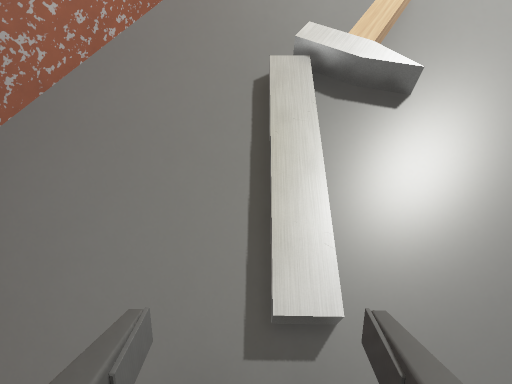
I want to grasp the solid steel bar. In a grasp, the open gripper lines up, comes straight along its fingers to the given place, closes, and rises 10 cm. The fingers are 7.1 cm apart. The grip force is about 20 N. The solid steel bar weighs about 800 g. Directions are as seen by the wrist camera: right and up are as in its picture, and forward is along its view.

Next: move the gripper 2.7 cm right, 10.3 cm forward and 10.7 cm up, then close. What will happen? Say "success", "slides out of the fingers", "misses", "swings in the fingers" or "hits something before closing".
misses

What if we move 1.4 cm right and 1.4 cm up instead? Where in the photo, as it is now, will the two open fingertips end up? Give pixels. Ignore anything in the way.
(193, 282) and (404, 283)

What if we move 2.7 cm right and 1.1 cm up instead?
(230, 290) and (441, 291)

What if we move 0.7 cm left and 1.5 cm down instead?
(131, 367) and (342, 369)
